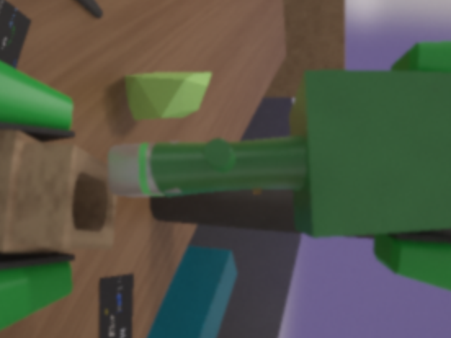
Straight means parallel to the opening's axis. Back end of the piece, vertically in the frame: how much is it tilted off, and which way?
7°, up
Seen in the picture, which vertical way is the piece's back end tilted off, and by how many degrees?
Up, 7°
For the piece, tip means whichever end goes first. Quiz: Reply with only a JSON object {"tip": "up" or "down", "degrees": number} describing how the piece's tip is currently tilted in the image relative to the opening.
{"tip": "down", "degrees": 7}
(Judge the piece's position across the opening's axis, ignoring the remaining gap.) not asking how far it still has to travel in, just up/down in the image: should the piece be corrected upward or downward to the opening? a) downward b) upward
a
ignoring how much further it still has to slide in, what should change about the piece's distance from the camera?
make it closer
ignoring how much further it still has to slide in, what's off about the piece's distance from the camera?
it's too far
